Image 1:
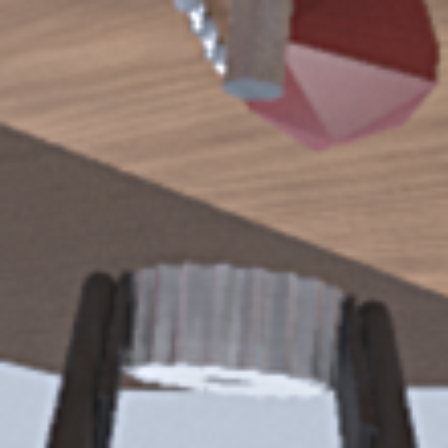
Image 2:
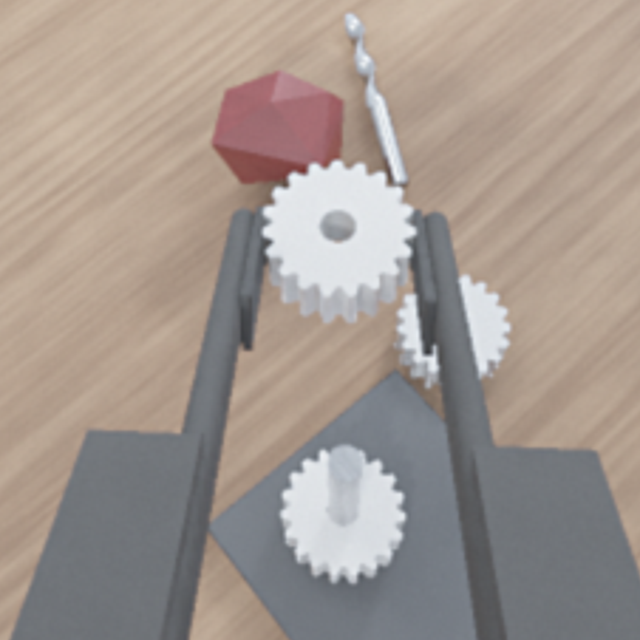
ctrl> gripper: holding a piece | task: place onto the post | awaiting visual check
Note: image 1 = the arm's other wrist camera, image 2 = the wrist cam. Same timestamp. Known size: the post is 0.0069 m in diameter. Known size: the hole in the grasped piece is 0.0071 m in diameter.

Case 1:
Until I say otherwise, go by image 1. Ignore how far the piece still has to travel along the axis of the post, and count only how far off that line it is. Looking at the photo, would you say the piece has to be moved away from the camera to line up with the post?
No
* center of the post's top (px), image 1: [252, 90]
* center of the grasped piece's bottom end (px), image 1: [237, 286]
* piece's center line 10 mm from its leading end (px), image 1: [230, 360]
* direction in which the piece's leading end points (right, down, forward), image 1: [0.11, -0.97, 0.20]
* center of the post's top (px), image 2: [345, 463]
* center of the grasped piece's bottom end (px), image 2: [337, 256]
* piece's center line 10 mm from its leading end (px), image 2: [338, 233]
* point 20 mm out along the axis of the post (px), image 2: [346, 435]
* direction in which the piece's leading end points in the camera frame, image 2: [0.09, 0.50, 0.86]
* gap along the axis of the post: 1.5 cm
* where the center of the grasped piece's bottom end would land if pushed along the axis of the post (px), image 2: [337, 286]
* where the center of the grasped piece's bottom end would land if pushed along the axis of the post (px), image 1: [247, 179]
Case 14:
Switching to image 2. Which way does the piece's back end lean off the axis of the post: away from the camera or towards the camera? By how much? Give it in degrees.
away, 0.9 degrees
